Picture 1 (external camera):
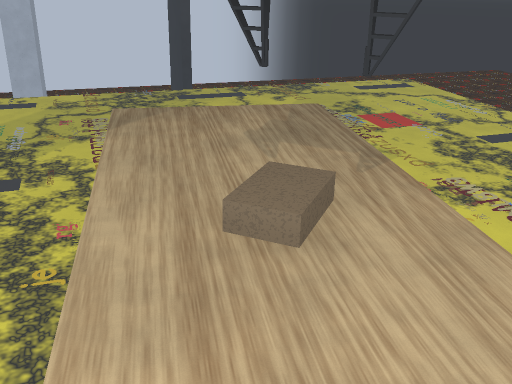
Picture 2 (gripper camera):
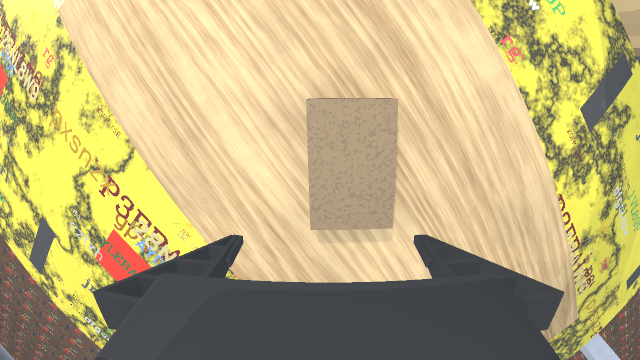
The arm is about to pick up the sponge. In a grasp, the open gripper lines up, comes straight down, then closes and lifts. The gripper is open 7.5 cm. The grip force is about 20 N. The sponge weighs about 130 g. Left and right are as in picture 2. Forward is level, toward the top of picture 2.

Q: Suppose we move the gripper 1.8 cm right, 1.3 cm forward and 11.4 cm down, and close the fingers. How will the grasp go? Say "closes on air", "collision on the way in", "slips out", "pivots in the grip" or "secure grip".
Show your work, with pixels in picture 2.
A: Open fingertips: (303, 155) and (399, 155)
Their height above the table: 0.6 cm
Way in: clear.
The fingers overlap it by 2.1 cm from their tips.
Width at the pads: 6.2 cm
Once gripped, the pads press on it head-on.
Weight: about 130 g
Center of mass: (351, 163), 0.5 cm horizontally from the middle of where it's gripped
The pads can hold that.
Answer: secure grip

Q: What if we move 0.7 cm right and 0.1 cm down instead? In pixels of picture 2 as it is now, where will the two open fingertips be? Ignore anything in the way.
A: (259, 238) and (427, 237)

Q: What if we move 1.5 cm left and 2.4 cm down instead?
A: (227, 216) and (372, 217)

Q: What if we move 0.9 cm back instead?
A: (245, 256) and (411, 256)

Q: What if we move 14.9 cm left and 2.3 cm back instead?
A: (45, 250) and (123, 265)
